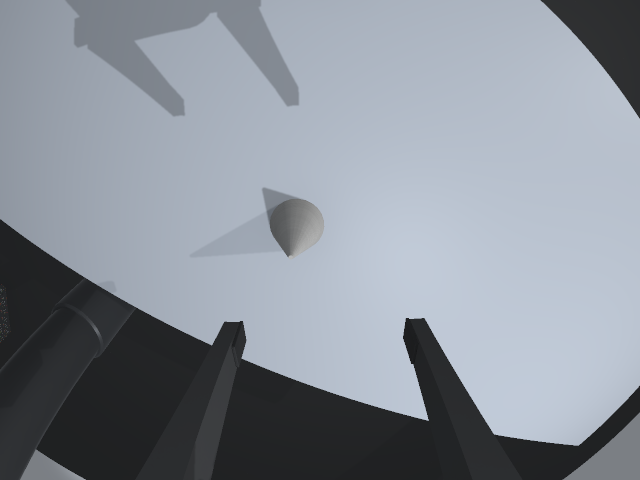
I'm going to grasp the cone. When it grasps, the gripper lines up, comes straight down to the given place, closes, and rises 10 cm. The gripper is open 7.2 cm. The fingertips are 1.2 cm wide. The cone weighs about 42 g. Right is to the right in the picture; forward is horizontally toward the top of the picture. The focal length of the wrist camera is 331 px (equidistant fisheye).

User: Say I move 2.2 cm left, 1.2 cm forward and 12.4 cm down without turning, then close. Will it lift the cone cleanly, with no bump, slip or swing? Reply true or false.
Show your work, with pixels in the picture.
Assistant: Open fingertips: [247, 216] and [340, 214]
Their height above the table: 4.2 cm
Way in: clear.
Between the pads: nothing. They close 0.8 cm to the side of it.
Answer: false

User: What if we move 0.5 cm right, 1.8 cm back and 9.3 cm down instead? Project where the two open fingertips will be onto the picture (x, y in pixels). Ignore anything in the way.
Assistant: [280, 270] and [380, 268]

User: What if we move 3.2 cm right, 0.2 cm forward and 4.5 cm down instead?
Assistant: [316, 279] and [440, 275]
